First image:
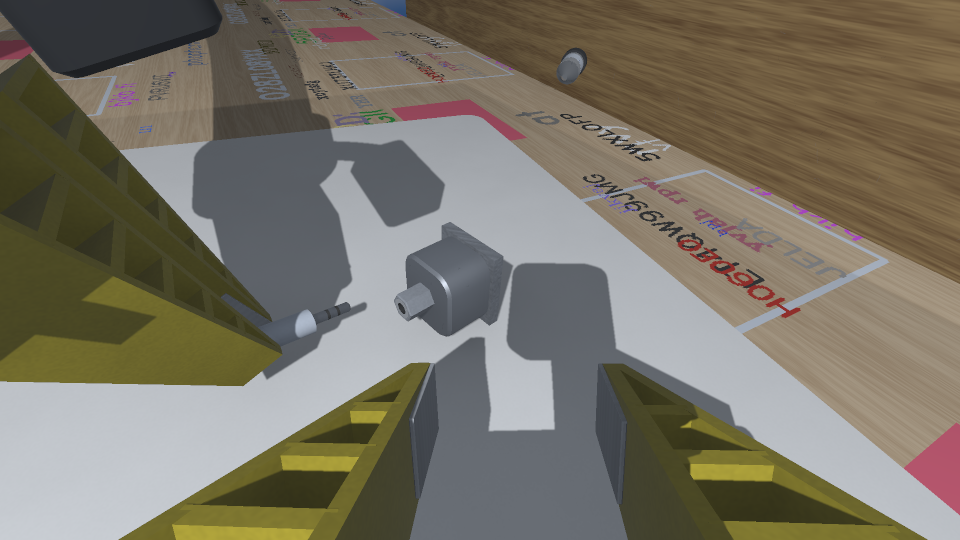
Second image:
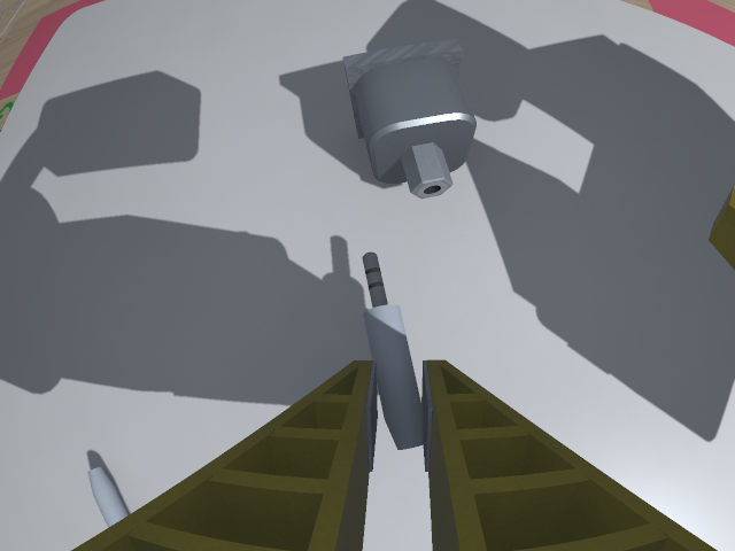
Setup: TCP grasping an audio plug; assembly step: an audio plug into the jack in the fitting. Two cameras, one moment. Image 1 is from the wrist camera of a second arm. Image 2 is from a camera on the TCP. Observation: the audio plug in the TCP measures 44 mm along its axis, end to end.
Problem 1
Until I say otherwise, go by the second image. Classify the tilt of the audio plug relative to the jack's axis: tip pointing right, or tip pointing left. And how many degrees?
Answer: left, 1°
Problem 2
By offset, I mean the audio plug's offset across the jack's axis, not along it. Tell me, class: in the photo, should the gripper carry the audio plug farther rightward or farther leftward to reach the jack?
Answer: It should carry it farther rightward.
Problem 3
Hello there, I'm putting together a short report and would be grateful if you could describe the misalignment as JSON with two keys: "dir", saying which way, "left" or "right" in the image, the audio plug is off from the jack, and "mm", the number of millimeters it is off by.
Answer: {"dir": "left", "mm": 18}
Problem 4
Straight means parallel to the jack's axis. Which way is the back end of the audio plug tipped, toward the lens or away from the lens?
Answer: Toward the lens
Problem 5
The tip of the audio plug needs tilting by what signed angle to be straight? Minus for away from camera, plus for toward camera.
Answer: +7°
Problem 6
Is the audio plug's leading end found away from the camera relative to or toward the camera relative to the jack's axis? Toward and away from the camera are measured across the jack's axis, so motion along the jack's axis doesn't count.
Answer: away
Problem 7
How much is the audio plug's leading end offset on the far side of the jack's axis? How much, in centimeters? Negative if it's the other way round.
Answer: 0.3
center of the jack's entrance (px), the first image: [401, 308]
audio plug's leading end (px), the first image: [348, 306]
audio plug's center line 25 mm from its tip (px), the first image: [277, 333]
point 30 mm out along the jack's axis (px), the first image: [318, 353]
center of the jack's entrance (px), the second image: [432, 189]
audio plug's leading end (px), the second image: [369, 254]
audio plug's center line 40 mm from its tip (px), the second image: [406, 428]
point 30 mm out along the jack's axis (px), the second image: [466, 316]
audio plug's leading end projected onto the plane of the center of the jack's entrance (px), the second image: [360, 213]
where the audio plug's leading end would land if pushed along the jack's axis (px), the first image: [375, 293]
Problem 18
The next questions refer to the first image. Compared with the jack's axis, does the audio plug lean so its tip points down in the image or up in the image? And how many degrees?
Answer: down, 5°
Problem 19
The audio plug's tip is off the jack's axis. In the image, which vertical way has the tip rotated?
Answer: Down
